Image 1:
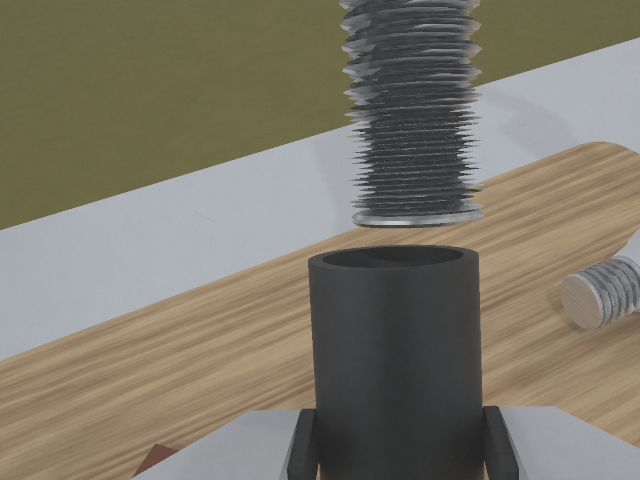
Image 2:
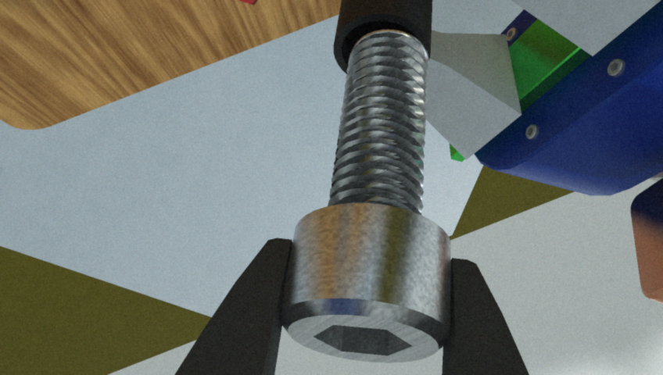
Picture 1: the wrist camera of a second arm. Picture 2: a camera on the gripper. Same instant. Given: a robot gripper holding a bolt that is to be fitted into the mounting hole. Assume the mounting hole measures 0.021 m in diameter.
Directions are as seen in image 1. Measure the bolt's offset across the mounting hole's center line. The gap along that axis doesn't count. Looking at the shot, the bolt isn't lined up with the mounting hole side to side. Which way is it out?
Right
